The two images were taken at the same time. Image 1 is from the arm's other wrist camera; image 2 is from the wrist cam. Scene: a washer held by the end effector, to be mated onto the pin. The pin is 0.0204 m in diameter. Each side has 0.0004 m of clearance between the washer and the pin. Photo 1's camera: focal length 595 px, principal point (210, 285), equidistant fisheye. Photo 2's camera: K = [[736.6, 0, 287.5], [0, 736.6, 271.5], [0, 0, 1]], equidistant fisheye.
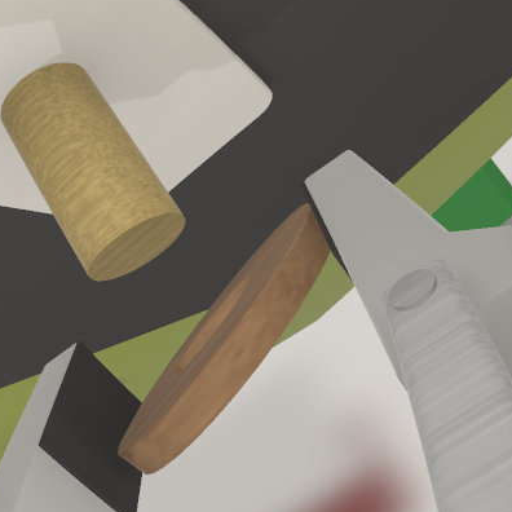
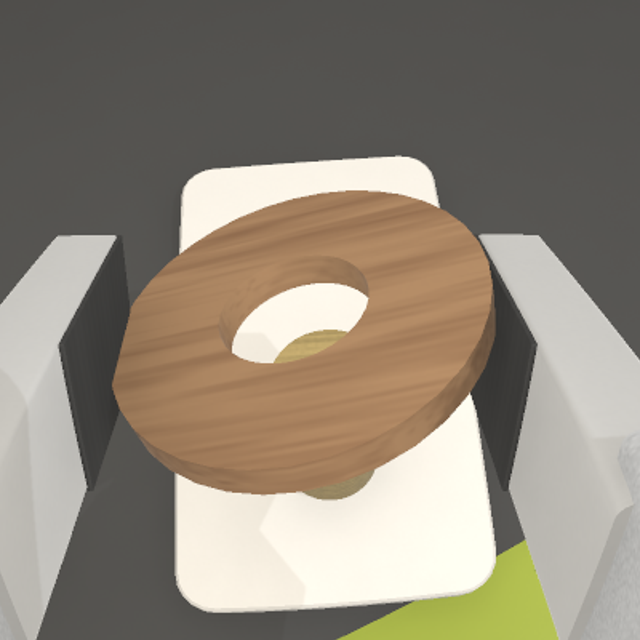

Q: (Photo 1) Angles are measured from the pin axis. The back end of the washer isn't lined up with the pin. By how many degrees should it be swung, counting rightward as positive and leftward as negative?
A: -20°

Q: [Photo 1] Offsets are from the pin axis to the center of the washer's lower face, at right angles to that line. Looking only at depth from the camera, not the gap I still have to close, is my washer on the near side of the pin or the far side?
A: It's on the near side.

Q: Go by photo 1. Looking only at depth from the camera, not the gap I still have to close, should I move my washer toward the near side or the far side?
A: Toward the far side.

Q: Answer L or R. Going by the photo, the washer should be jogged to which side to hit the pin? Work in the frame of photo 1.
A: L

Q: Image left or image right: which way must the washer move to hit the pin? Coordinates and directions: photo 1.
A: Image left

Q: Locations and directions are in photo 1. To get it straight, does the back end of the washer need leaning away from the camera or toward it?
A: Toward the camera
